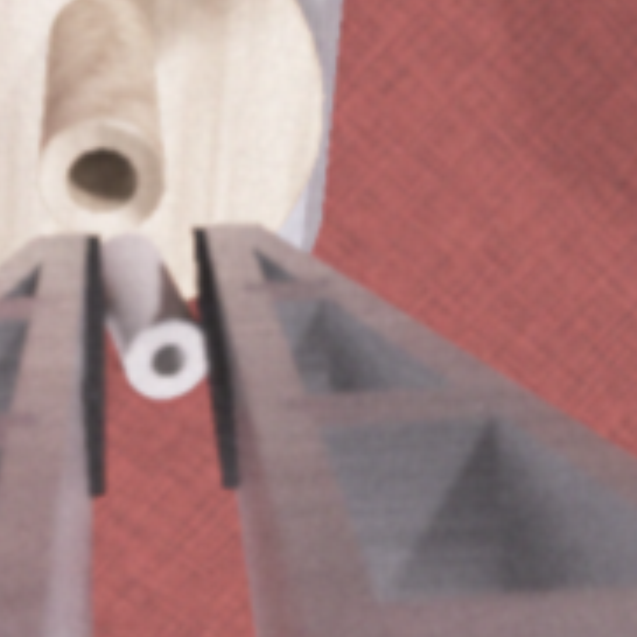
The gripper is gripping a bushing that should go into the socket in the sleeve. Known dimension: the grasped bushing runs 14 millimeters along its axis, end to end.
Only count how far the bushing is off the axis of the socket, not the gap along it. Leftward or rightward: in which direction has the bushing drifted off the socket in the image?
Rightward
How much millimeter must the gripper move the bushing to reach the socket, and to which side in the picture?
1.9 mm to the left
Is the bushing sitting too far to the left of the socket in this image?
No
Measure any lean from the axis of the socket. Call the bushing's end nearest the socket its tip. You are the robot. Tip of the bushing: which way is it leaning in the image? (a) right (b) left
b
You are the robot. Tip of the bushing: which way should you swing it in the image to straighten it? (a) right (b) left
a
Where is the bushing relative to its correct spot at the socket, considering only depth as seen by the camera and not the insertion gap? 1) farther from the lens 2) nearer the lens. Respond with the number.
1
